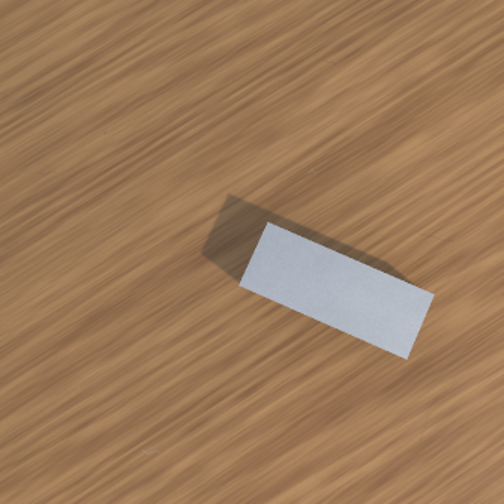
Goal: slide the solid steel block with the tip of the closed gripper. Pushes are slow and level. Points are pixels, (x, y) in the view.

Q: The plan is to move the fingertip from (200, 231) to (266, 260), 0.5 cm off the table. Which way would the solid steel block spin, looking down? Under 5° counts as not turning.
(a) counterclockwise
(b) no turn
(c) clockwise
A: b
